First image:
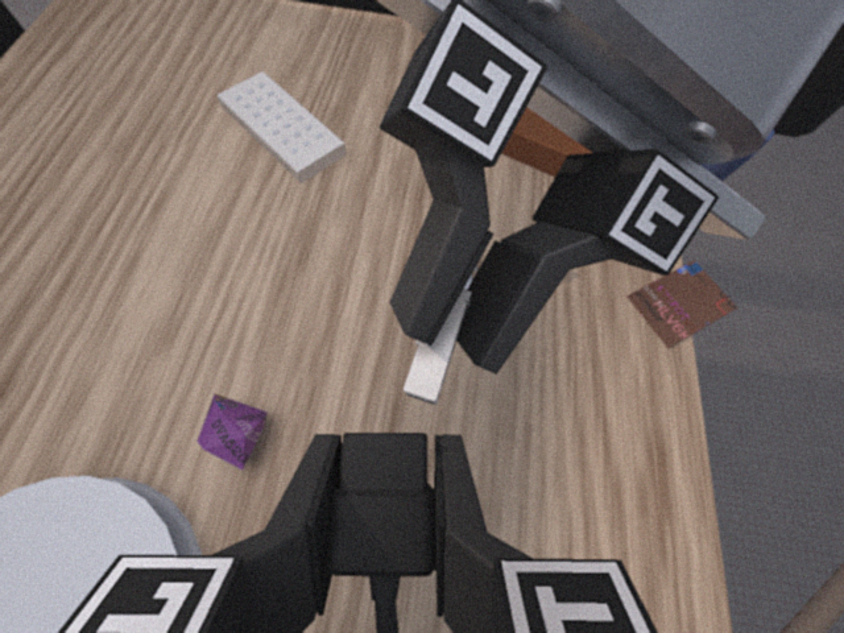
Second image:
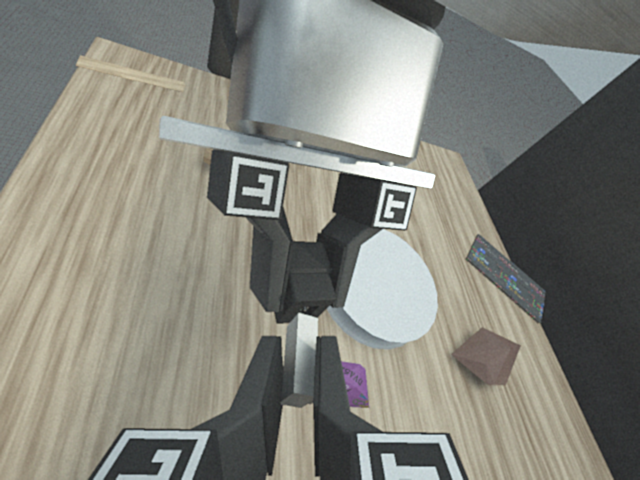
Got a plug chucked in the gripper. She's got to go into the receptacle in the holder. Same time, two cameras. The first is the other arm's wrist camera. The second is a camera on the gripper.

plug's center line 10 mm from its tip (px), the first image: (435, 352)
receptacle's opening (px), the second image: (305, 312)
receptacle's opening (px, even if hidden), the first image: (388, 434)
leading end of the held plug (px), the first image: (420, 398)
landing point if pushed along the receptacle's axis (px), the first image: (420, 433)
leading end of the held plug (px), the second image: (302, 321)
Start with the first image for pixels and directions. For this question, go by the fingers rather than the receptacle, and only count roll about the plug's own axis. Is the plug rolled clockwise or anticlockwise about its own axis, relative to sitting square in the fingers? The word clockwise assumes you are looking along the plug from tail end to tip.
clockwise
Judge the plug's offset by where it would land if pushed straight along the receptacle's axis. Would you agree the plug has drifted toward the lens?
Yes
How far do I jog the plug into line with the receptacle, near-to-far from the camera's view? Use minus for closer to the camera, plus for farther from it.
+8.7 mm
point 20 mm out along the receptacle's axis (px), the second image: (320, 370)
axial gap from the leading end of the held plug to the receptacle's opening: 6.6 mm
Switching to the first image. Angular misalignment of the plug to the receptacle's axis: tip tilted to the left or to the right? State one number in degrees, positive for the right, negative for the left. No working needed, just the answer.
-18.3
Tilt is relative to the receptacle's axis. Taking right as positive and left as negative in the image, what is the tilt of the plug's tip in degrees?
-18.3°
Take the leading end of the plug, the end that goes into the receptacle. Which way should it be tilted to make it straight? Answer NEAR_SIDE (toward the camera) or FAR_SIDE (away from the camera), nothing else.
NEAR_SIDE
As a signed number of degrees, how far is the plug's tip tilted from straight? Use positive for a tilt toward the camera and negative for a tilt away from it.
-3.8°
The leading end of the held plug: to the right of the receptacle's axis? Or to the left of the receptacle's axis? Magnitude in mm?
6.5 mm right
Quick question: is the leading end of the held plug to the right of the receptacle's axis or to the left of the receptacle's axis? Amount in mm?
6.5 mm right
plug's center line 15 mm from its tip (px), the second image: (299, 369)
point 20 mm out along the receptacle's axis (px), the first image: (391, 344)
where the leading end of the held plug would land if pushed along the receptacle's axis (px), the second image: (297, 302)
